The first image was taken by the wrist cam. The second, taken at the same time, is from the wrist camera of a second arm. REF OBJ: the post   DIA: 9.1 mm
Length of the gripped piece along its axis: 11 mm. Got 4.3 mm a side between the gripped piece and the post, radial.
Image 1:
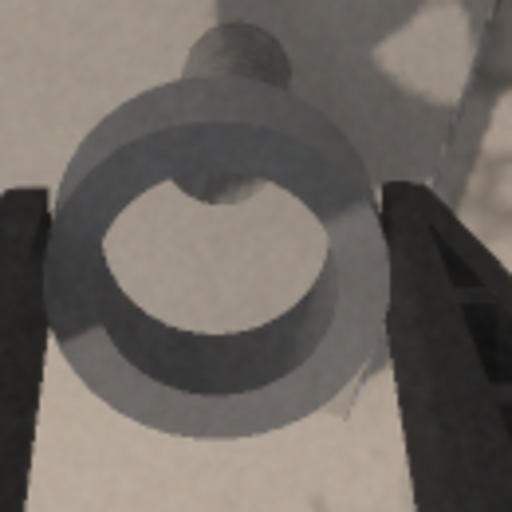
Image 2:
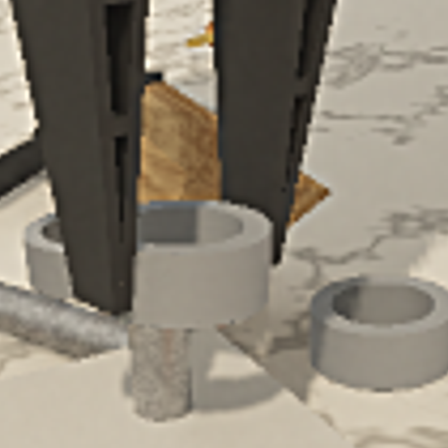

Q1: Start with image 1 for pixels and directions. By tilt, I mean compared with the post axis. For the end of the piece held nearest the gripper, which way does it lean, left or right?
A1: right

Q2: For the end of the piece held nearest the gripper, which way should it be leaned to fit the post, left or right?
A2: left

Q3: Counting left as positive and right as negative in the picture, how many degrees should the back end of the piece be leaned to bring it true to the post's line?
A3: 5°

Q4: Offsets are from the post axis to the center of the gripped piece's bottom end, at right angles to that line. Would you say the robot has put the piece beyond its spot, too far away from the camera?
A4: Yes

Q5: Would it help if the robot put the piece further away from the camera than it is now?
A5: No
